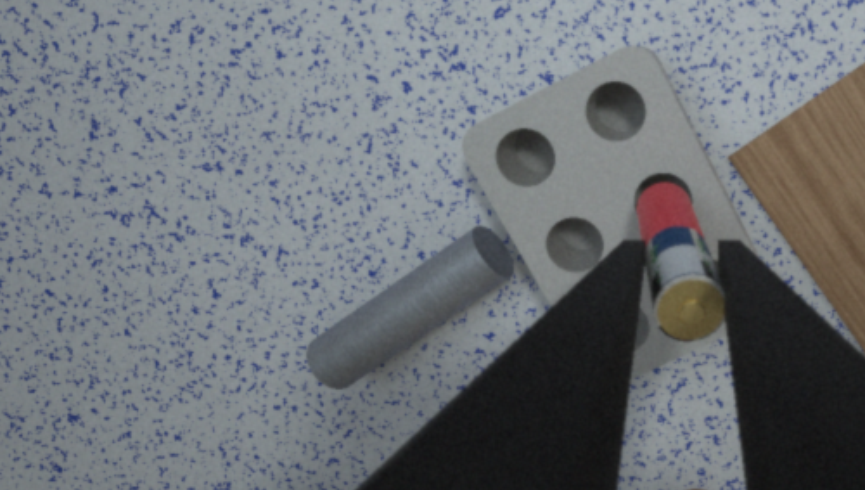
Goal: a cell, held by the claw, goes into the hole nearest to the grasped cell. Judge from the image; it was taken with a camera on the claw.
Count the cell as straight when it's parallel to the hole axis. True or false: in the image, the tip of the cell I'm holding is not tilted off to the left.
False
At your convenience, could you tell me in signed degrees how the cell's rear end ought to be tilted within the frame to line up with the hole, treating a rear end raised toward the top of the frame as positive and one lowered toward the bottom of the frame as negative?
+8°
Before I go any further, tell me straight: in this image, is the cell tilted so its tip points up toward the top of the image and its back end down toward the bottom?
Yes
